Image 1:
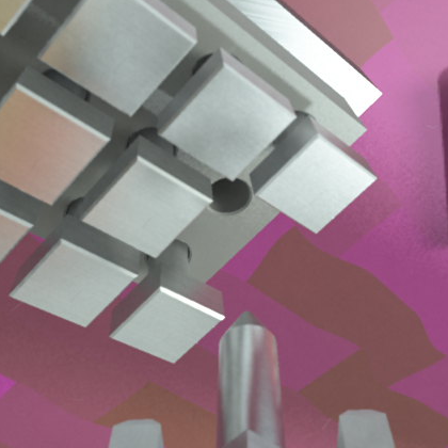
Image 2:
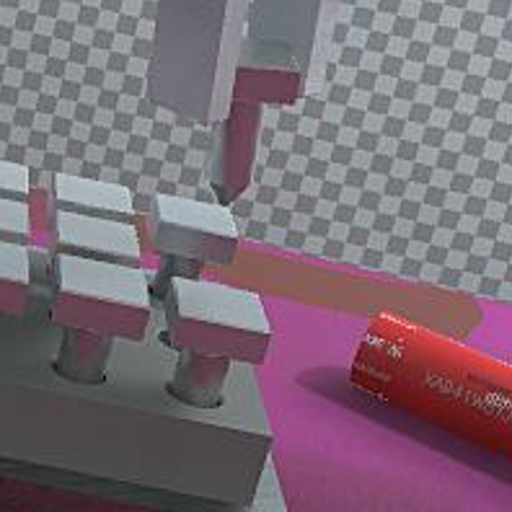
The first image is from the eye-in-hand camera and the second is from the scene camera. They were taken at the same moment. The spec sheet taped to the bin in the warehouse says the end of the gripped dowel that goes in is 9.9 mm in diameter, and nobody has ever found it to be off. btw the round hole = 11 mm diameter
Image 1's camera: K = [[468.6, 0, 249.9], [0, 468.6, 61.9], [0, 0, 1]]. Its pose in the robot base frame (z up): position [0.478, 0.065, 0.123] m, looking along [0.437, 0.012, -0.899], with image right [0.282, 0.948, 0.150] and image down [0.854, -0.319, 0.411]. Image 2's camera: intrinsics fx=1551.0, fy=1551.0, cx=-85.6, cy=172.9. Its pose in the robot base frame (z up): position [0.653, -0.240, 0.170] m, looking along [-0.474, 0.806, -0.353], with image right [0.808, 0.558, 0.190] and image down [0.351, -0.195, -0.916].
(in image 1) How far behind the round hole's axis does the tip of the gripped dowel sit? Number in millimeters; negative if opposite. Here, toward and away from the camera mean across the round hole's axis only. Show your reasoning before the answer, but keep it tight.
Image 1: tip at [247, 315], round hole at [228, 196]
Image 2: tip at [223, 204], round hole at [182, 340]
Let g be the gap along the axis, d the offset away from image 1's camera, and s the offset to the right in image 1
s ≈ 0.0 mm
In image 1 it looks 21.3 mm out along the axis: 0.65 g + 0.76 d = 21.3
In image 2 it looks 29.1 mm out along the axis: 0.91 g - 0.2 d + 0.36 s = 29.1
Solving: g = 32.1 mm, d = 0.6 mm
So: 0.6
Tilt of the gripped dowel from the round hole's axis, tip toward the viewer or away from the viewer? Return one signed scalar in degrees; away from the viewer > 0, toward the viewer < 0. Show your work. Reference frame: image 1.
Tip at [247, 315]
20 mm back along its center line: [250, 436]
If it were straight, that would be at [266, 438]
The difference has a component of 4.2 px toward the viewer
At about 3.89 px/mm, that's 4.2 / 3.89 = 1.1 mm
Its tail end leans asin(1.1 / 20) = 3° that way, so its tip points away from the viewer
So: 3
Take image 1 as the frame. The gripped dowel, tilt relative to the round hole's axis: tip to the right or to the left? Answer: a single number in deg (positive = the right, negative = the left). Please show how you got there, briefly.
Tip at [247, 315]
20 mm back along its center line: [250, 436]
If it were straight, that would be at [266, 438]
The difference has a component of 15.9 px to the left
At about 6.95 px/mm, that's 15.9 / 6.95 = 2.3 mm
Its tail end leans asin(2.3 / 20) = 7° that way, so its tip points to the right
So: 7
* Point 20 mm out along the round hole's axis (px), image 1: [238, 261]
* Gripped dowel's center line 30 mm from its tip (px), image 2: [246, 66]
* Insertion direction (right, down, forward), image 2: [-0.19, 0.92, 0.35]
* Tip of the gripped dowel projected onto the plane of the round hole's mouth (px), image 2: [184, 341]
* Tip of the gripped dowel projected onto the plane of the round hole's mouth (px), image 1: [228, 198]
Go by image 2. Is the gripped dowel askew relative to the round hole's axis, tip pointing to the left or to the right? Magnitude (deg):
Right, 6°
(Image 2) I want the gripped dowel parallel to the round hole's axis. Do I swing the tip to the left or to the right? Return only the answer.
Left
